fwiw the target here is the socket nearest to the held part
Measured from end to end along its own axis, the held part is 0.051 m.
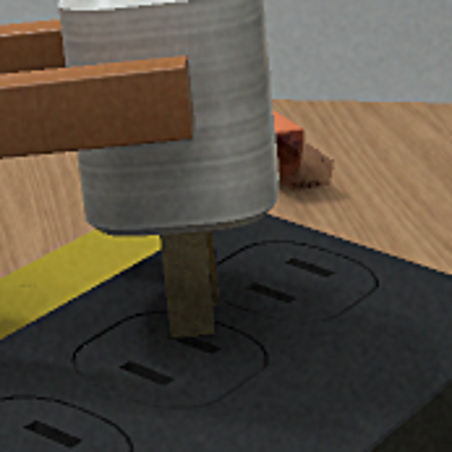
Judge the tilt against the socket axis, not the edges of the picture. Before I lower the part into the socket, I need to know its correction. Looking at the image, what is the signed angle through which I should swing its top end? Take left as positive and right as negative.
-13°
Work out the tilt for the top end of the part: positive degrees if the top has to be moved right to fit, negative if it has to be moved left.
+13°
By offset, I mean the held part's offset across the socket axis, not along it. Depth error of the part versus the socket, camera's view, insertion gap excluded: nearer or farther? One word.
farther
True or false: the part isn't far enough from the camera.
False
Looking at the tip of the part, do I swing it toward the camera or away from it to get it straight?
Away
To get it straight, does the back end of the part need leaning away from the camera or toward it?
Toward the camera
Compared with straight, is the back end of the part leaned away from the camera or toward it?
Away from the camera
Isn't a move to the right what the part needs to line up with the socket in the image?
No
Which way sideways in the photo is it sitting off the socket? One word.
right
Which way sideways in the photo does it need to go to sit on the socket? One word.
left
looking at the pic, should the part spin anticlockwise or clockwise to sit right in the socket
clockwise
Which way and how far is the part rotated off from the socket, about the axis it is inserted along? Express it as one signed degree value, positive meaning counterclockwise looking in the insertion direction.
+28°
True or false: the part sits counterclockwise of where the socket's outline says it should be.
True.
